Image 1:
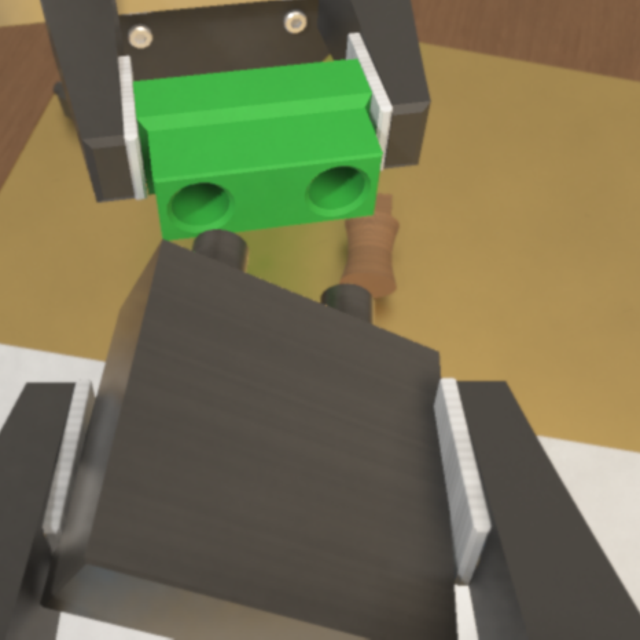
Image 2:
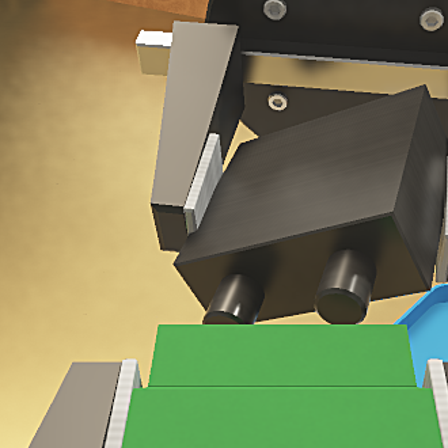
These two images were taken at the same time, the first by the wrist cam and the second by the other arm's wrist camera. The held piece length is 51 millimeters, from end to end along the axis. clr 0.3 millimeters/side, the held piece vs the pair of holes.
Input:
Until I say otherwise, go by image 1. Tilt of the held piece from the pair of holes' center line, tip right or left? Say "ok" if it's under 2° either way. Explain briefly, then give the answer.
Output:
Tip at [285, 273]
50 mm back along its center line: [251, 623]
If it were straight, that would be at [371, 619]
The difference has a component of 116.5 px left
At about 9.3 px/mm, that's 116.5 / 9.3 = 12.5 mm
Its rear end leans asin(12.5 / 50) = 14° that way, so its tip points right
Answer: Right
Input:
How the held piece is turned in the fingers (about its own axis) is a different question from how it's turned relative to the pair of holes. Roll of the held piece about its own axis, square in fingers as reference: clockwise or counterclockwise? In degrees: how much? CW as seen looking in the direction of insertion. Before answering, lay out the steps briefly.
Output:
Across its tip, its midline runs from [196, 235] to [368, 307]
Square in the fingers, that would run from [188, 266] to [384, 279]
So it's rolled about 27° clockwise
Answer: Clockwise, 27°
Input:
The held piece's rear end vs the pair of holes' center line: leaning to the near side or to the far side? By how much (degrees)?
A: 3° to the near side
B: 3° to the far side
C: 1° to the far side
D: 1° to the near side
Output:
A
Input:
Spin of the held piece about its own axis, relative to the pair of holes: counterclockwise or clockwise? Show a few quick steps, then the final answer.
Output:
Across its tip, its midline runs from [196, 235] to [368, 307]
Matched to the pair of holes, that would run from [188, 266] to [384, 279]
So it's rolled about 27° clockwise
Answer: Clockwise
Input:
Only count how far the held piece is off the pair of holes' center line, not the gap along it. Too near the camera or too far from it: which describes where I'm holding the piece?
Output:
Too far from it.
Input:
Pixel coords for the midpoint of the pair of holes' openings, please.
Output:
[270, 200]
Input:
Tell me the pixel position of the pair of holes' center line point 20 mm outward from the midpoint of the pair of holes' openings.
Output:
[295, 300]
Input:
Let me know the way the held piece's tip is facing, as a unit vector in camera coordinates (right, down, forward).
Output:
[0.09, -0.76, 0.64]
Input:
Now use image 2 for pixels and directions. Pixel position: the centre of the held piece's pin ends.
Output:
[279, 321]
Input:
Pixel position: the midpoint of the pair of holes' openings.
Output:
[282, 354]
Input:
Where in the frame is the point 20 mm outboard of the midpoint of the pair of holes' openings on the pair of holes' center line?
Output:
[282, 262]
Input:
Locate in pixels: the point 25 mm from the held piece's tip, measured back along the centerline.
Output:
[315, 225]
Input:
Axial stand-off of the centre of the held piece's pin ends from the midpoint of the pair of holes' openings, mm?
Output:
11.0 mm
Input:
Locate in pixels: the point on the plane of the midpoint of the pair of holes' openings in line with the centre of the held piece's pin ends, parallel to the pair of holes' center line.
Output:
[279, 374]
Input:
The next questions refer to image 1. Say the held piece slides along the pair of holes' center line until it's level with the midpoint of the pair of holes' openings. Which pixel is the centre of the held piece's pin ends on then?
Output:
[272, 220]
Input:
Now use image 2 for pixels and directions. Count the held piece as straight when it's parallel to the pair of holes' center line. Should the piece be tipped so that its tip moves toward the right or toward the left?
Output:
Its tip should move toward the right.
